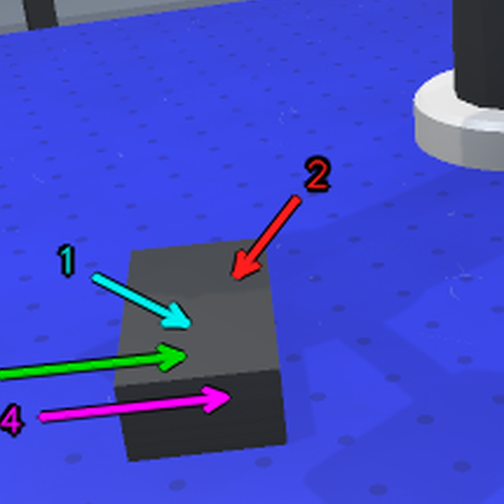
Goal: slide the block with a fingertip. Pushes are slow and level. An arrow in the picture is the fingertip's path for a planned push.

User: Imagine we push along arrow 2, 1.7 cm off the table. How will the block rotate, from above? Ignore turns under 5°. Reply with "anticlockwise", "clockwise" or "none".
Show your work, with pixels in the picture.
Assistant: The push goes from [296, 199] to [237, 274].
In the picture, it goes mostly down.
The center of mass is at [202, 339]. Projected to the push's height, it's at [200, 324].
The push's line passes through the center of mass.
Pushing down, through the center of mass, slides it with almost no turn.
Answer: none
